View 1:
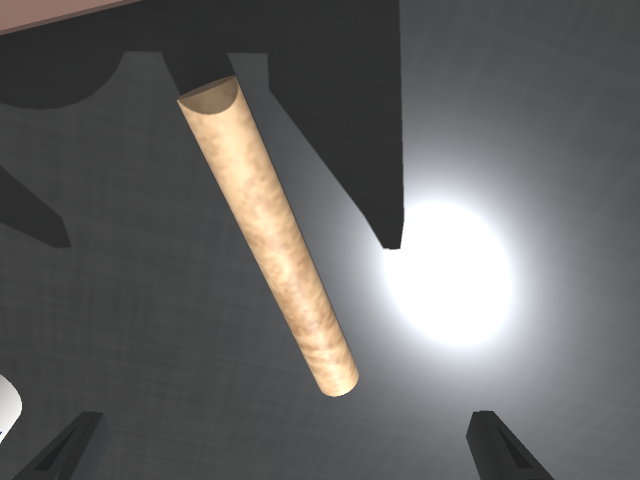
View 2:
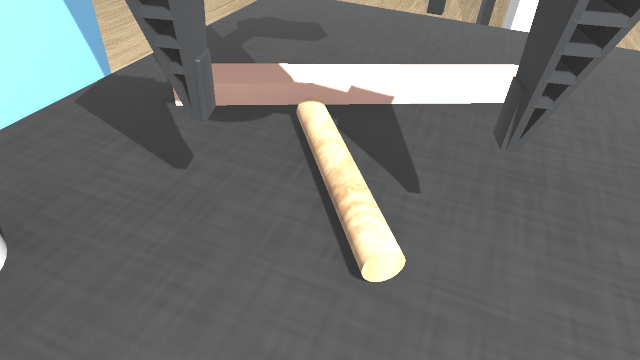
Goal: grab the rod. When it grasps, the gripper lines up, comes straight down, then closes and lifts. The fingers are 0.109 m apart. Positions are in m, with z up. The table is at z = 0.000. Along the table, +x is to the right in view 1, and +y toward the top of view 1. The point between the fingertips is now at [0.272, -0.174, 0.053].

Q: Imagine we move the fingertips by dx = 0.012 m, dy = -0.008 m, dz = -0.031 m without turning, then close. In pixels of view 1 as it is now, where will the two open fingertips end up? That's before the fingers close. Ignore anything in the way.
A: [180, 363] and [469, 363]

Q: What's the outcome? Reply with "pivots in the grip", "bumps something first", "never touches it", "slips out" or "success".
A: never touches it

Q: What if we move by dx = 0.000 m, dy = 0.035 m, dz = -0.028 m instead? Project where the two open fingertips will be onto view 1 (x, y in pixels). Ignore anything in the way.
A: [117, 275] and [460, 277]

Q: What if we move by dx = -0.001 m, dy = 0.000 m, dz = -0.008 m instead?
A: [118, 400] and [458, 400]

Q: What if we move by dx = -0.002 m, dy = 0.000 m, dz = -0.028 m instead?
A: [137, 355] and [439, 355]
